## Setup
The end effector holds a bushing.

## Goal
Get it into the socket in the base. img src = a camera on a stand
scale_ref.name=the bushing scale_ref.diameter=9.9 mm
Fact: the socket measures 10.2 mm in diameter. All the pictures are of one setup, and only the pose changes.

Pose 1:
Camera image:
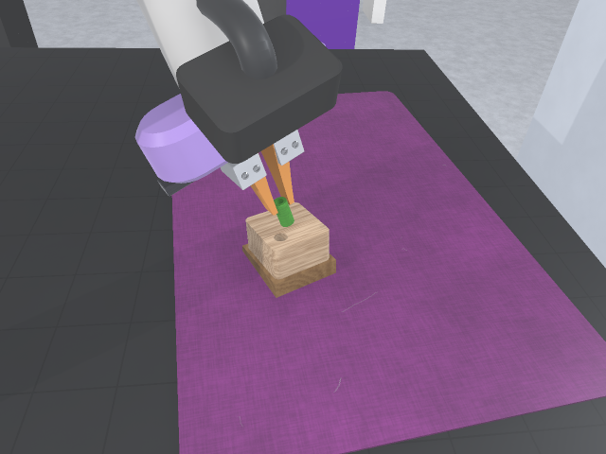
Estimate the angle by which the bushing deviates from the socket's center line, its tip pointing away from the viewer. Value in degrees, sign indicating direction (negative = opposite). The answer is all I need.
9

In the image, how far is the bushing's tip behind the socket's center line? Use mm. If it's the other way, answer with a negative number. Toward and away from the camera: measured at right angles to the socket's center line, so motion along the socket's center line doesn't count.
-8.4
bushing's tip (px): (287, 221)
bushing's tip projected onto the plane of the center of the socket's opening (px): (288, 243)

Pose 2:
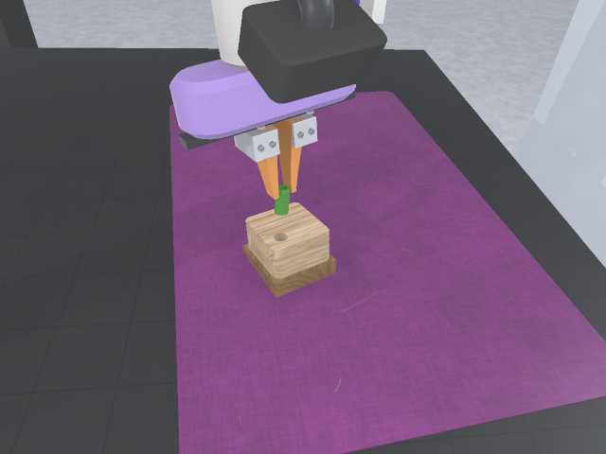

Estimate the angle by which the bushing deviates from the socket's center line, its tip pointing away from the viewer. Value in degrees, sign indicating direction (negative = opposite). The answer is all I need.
-4

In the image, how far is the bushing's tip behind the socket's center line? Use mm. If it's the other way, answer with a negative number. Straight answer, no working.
3.7
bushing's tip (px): (281, 212)
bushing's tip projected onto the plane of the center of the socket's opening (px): (282, 234)

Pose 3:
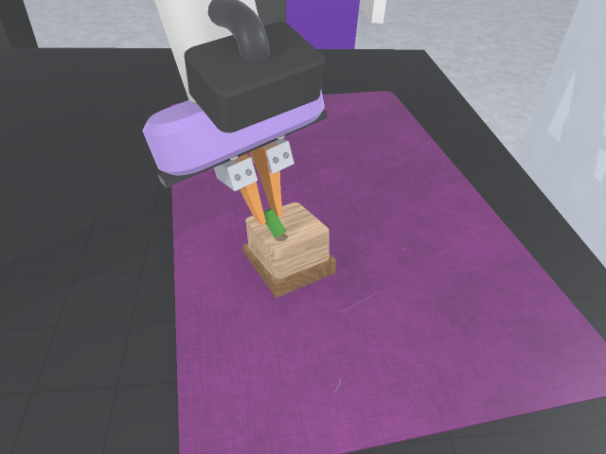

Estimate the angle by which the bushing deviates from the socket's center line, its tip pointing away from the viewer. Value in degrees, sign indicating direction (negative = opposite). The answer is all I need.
-21

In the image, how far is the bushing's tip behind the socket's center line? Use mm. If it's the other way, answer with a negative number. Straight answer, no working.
0.0
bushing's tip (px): (280, 233)
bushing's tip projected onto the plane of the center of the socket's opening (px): (280, 237)

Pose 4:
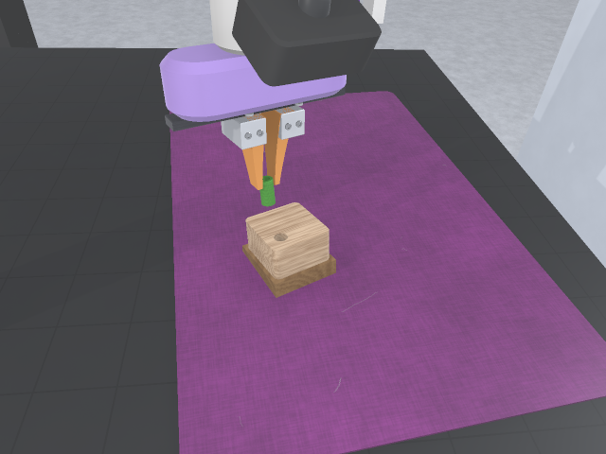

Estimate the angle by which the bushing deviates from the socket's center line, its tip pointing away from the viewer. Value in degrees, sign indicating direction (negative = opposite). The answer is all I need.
-1

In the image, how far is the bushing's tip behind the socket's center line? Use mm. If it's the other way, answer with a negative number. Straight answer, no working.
7.8
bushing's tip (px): (268, 202)
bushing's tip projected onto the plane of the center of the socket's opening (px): (270, 231)

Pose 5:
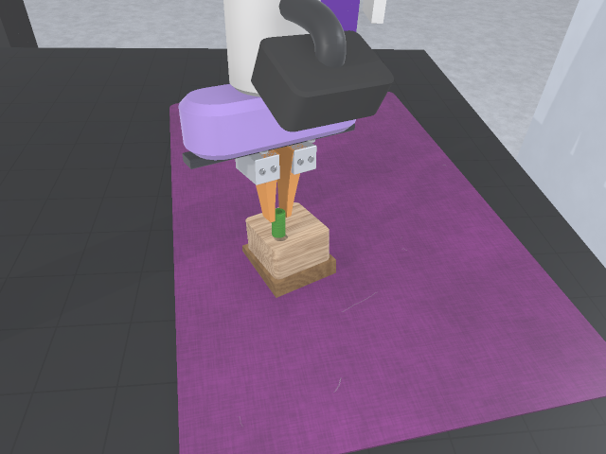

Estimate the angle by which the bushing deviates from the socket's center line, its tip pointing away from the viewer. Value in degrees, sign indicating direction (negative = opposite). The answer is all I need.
-1

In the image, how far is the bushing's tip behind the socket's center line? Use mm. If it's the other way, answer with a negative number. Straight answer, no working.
1.0
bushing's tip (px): (278, 234)
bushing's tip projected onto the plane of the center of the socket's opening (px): (278, 236)

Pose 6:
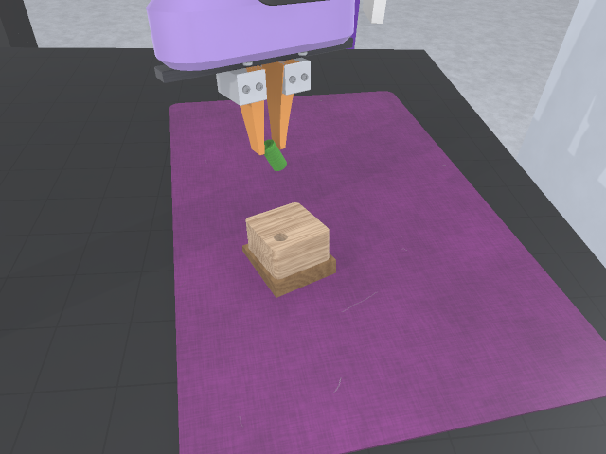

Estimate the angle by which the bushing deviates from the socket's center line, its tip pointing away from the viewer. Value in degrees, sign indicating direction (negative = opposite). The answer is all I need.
14

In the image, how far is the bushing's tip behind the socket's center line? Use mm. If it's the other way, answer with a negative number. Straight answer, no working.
-0.6
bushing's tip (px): (280, 165)
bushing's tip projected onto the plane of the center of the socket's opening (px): (283, 237)
